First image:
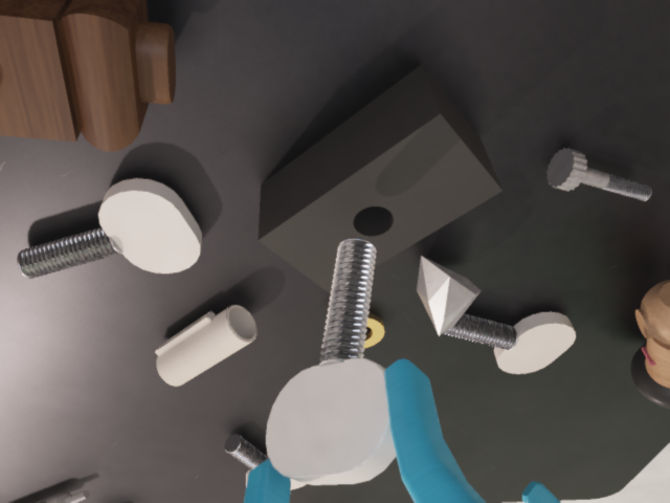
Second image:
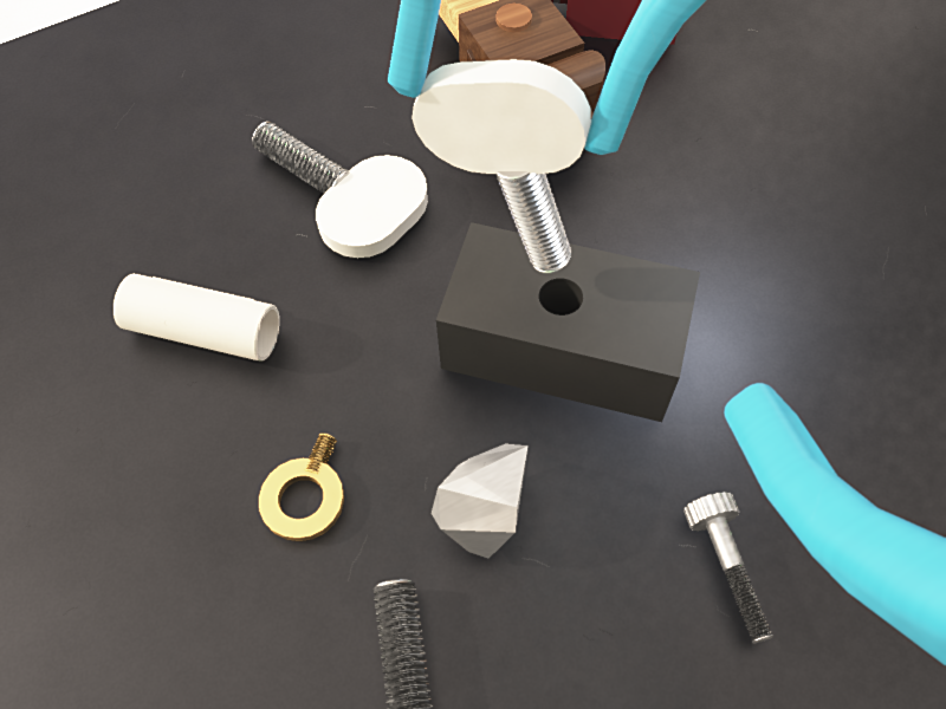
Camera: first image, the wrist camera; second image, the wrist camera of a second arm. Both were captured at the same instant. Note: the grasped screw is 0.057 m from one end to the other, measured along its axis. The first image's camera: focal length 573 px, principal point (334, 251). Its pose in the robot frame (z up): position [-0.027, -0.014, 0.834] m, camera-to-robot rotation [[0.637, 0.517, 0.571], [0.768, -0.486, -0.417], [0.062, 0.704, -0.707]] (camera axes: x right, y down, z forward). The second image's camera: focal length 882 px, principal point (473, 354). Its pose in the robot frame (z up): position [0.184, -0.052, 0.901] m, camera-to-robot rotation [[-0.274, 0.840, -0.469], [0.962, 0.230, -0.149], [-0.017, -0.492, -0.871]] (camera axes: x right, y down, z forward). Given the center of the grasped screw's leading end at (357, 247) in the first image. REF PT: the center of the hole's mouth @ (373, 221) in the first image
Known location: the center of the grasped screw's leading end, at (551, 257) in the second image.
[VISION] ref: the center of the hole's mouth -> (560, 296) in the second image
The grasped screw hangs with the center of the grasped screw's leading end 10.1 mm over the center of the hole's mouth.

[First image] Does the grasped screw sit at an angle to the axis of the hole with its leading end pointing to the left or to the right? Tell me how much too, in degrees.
13 degrees right
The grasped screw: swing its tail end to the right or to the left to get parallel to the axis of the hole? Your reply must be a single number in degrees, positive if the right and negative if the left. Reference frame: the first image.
+13
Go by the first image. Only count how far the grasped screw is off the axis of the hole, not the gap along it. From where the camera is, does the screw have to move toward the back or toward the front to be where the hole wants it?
back
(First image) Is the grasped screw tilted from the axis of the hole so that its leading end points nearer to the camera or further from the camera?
nearer
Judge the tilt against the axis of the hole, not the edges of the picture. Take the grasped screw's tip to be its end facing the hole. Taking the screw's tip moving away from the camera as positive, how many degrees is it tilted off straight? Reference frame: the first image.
-10°
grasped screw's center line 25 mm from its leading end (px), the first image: (344, 335)
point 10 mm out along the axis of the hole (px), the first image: (377, 247)
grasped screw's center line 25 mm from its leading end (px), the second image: (525, 187)
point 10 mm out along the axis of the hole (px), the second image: (563, 273)
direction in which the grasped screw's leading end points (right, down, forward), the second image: [0.29, 0.51, 0.81]
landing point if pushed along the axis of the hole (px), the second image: (549, 281)
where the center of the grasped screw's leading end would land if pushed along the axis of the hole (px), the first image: (354, 221)
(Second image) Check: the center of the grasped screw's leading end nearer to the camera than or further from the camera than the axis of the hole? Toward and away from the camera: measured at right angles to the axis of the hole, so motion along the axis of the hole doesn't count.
further
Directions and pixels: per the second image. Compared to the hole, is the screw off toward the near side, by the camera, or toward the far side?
Toward the far side, 4.1 mm.
